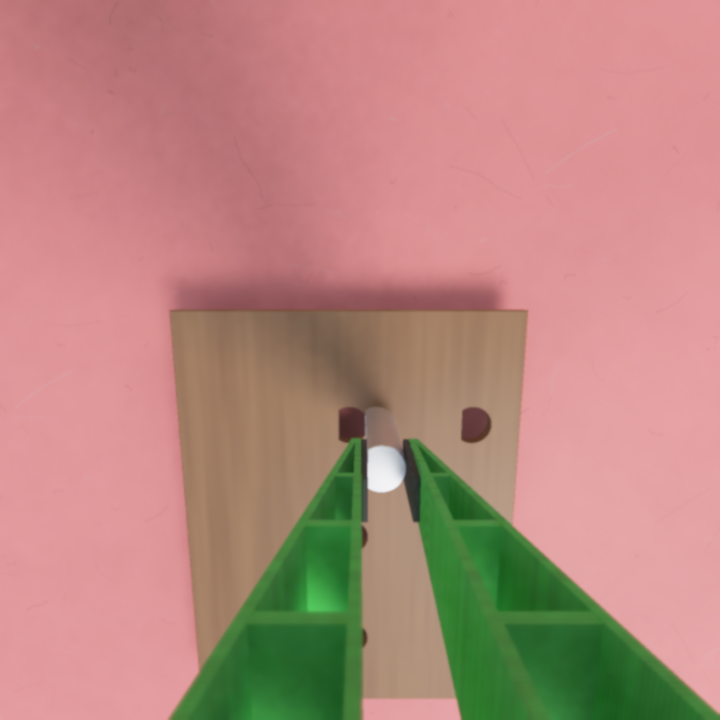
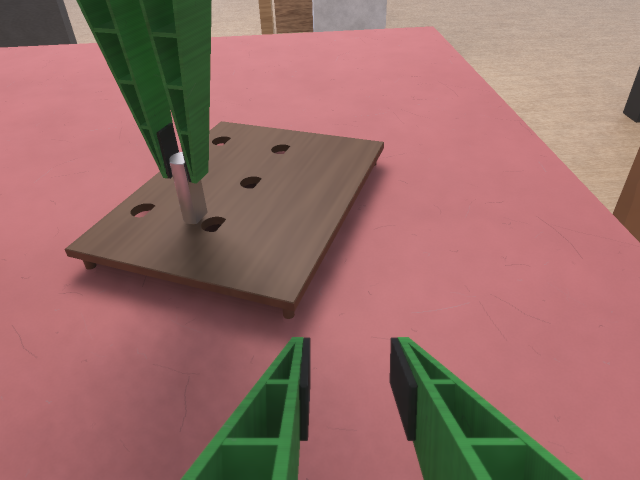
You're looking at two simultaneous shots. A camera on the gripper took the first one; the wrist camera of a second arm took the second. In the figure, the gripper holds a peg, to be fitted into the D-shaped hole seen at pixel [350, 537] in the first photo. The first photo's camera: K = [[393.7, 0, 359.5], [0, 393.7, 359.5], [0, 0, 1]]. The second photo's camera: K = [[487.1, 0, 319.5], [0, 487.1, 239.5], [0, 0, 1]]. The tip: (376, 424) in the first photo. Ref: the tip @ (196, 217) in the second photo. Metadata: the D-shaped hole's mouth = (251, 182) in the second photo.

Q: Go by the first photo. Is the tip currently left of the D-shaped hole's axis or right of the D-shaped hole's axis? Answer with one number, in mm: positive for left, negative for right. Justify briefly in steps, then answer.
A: Tip at (376, 424), D-shaped hole at (350, 537)
Gap along the axis ≈ 3.1 mm
Pushed straight in, it lands at (375, 421)
Its miss has a component of 27.4 px right
Scale that way ≈ 2.89 px/mm
Offset = 27.4 / 2.89 = 9.5 mm
Answer: -9.5

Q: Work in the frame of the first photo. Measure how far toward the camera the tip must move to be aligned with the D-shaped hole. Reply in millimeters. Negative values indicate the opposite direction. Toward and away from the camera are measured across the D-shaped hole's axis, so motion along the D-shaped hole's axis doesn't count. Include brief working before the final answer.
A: The first photo: tip at (376, 424), D-shaped hole at (350, 537)
The second photo: tip at (196, 217), D-shaped hole at (251, 182)
Let g be the gap along the axis, d the offset away from the first photo's camera, and s the offset to the right in the first photo
s ≈ 9.5 mm
In the first photo it looks -33.9 mm out along the axis: 0.56 g + 0.83 d - 0.05 s = -33.9
In the second photo it looks -13.6 mm out along the axis: 0.87 g + 0.44 d + 0.24 s = -13.6
Solving: g = 3.2 mm, d = -42.4 mm
Answer: -42.4

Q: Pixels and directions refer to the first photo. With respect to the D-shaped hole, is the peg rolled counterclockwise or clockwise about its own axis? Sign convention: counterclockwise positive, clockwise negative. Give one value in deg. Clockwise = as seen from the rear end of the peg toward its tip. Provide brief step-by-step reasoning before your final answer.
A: Across its tip, its midline runs from (361, 424) to (391, 424)
Matched to the D-shaped hole, that would run from (361, 424) to (391, 424)
So it's rolled about 0°
Answer: 0

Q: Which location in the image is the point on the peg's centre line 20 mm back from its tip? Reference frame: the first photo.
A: (379, 449)

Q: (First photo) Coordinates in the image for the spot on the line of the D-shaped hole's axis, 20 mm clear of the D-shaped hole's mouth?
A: (348, 577)

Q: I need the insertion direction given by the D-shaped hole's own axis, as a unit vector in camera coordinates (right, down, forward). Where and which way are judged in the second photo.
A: [0.03, 0.79, 0.61]

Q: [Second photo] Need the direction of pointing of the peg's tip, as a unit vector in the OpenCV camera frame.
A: [0.03, 0.80, 0.60]

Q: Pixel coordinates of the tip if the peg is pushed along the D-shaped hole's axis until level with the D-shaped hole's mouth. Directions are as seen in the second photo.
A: (197, 222)
